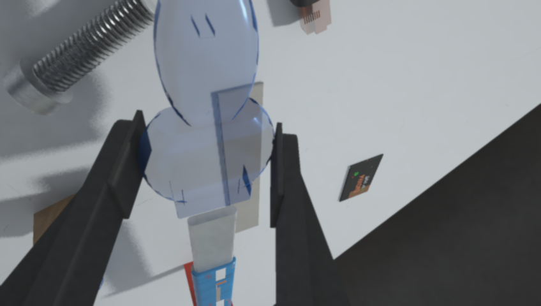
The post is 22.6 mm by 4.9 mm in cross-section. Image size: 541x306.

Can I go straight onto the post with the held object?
Yes. It's lined up and straight, so slide it straight on.
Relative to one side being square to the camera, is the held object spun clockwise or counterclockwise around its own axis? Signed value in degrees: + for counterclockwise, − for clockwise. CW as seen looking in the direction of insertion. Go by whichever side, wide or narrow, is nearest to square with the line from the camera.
14
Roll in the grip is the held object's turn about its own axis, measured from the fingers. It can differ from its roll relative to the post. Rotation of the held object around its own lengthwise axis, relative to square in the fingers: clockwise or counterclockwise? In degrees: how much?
23° counterclockwise
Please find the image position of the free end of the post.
(212, 215)
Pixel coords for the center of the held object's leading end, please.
(211, 197)
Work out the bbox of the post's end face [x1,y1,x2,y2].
[186, 204, 238, 227]
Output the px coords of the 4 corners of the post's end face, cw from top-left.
(186, 217), (234, 204), (238, 212), (188, 227)
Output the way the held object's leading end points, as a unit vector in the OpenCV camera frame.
[-0.12, 0.64, 0.76]
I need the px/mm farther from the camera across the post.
2.0
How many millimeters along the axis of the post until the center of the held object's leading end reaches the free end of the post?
15 mm
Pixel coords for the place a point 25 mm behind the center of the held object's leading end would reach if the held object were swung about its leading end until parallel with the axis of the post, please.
(210, 159)
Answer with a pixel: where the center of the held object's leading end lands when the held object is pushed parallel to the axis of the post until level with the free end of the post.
(212, 215)
